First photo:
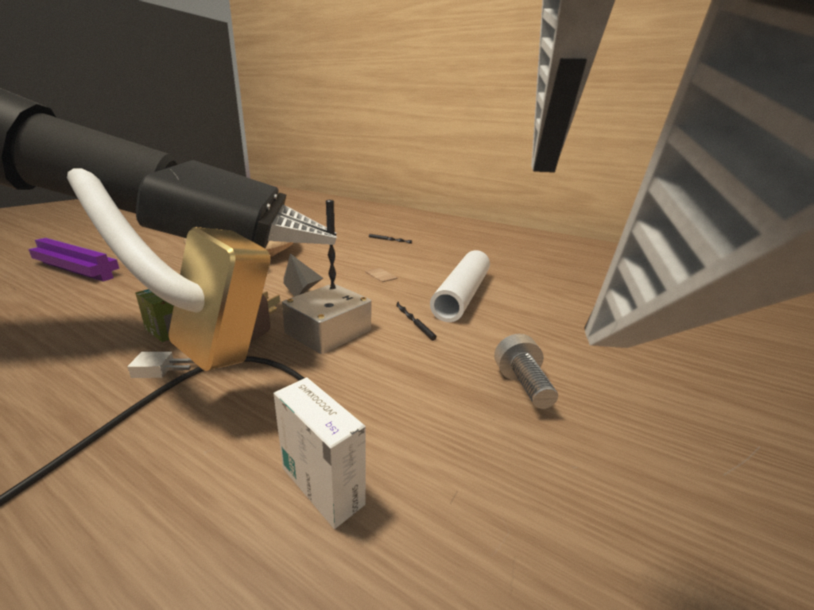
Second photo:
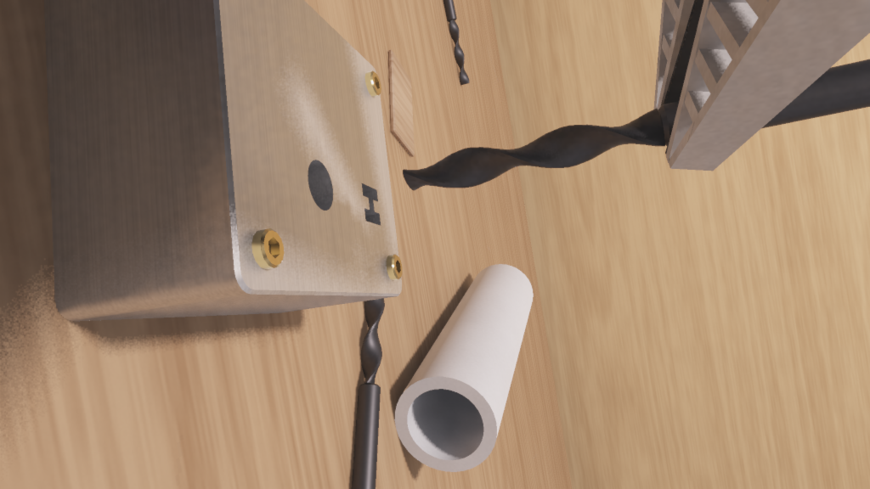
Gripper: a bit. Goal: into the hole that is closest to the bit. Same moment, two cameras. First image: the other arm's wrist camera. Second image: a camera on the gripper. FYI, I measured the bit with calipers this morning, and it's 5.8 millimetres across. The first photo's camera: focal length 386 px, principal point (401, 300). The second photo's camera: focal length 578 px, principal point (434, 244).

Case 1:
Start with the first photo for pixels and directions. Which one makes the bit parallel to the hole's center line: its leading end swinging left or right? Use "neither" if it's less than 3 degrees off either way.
neither

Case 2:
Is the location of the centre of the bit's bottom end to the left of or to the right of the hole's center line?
Right

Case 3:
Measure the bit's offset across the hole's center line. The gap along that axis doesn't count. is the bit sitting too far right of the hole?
yes

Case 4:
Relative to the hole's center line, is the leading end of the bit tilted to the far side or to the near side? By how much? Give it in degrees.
Near side, 1 degree

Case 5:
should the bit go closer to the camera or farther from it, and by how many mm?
closer to the camera, 1.3 mm

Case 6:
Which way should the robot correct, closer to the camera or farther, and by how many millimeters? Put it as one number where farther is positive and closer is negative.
-1.3 mm
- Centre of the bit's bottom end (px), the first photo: (332, 288)
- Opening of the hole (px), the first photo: (328, 305)
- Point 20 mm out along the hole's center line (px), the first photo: (328, 281)
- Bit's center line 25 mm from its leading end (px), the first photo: (331, 257)
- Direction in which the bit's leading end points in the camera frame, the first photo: [-0.04, 0.91, 0.41]
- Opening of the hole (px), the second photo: (321, 185)
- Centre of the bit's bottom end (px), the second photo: (409, 180)
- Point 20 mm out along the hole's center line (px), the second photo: (444, 159)
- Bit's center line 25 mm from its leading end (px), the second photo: (575, 145)
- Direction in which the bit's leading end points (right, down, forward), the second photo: [-0.95, 0.17, 0.27]
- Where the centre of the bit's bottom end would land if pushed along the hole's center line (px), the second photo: (332, 195)
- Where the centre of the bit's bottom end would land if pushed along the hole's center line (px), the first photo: (333, 304)

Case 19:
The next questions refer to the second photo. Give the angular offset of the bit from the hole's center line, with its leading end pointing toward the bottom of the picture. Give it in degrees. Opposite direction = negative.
+1
